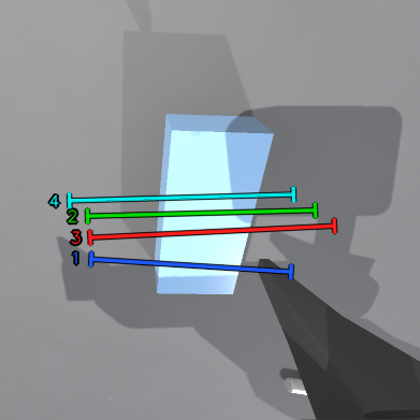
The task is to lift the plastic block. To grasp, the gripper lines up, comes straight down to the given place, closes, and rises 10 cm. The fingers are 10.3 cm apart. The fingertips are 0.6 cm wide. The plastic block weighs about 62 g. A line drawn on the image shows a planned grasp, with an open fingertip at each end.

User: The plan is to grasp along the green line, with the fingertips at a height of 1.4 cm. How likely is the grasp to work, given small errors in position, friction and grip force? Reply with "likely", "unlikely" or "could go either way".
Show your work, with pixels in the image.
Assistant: Open fingertips: [87, 216] and [315, 210]
Way in: clear.
The fingers overlap it by 0.8 cm from their tips.
Width at the pads: 3.7 cm
Once gripped, the pads press on it head-on.
Weight: about 62 g
Center of mass: [202, 210], 0.1 cm horizontally from the middle of where it's gripped
The pads can hold that.
Answer: likely
